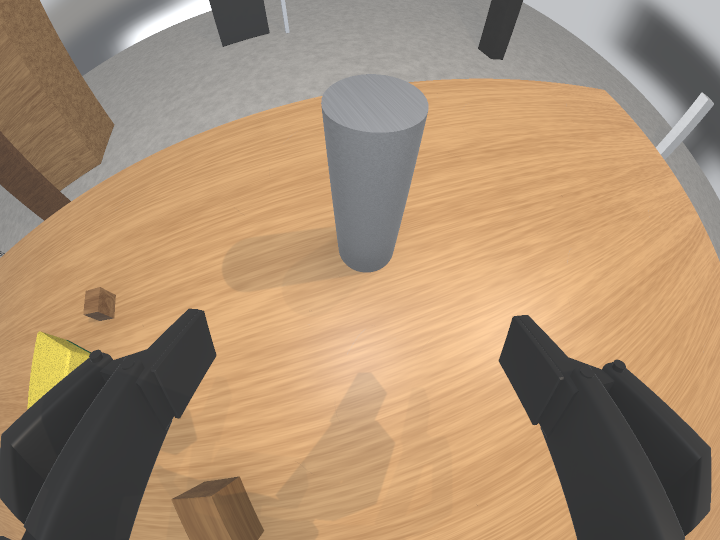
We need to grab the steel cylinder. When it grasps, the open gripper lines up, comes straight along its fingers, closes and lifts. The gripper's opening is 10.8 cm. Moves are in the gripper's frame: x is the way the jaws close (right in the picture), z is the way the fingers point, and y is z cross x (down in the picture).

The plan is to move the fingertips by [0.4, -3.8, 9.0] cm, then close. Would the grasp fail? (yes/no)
no

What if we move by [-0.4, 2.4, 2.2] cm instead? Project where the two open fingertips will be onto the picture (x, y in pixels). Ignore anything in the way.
[234, 348] and [465, 354]

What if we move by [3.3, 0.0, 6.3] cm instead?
[320, 268] and [509, 272]

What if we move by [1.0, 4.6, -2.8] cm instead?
[241, 468] and [512, 464]

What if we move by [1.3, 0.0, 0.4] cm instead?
[246, 330] and [529, 331]
